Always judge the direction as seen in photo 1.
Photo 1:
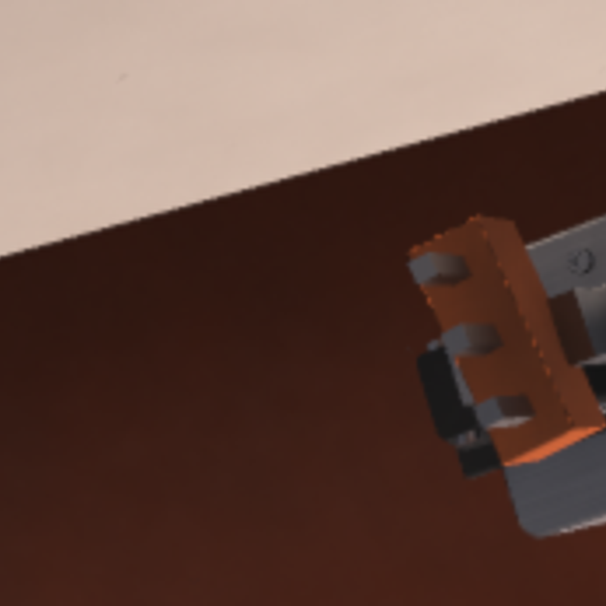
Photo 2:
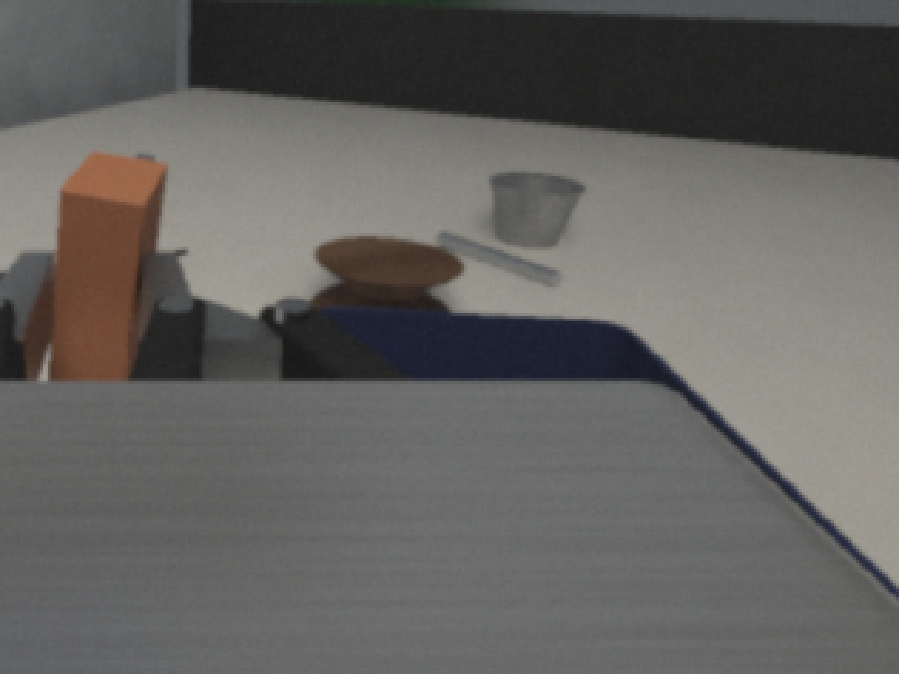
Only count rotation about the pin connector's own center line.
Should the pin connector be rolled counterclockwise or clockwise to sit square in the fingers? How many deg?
7° clockwise
